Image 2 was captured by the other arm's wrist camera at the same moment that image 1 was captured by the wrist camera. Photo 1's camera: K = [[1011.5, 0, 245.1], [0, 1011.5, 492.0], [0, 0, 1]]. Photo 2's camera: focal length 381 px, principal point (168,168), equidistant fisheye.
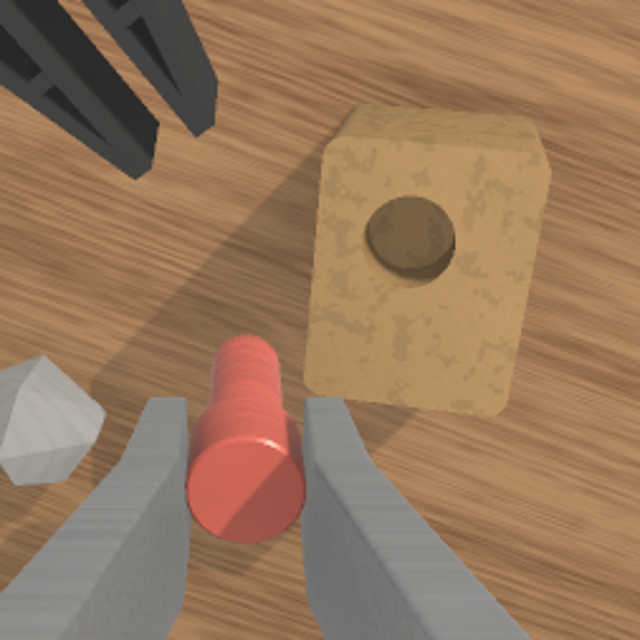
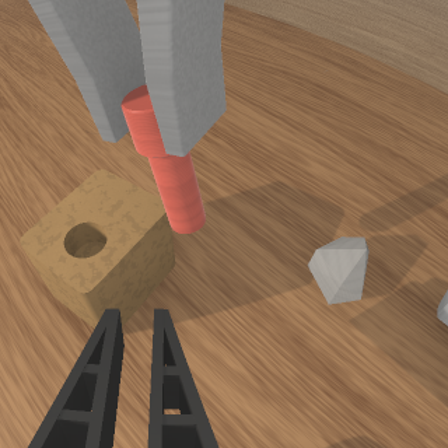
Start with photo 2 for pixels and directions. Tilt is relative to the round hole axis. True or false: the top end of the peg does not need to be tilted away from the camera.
True
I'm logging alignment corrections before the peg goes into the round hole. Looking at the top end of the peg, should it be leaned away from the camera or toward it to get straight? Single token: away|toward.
toward
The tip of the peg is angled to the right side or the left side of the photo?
It is angled to the right side.
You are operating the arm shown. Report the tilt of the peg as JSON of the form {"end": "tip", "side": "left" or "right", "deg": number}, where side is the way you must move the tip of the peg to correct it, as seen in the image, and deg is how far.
{"end": "tip", "side": "left", "deg": 7}
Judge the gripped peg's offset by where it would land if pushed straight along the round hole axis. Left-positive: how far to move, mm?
35.8 mm
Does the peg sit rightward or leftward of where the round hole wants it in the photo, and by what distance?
Rightward, 35.8 mm
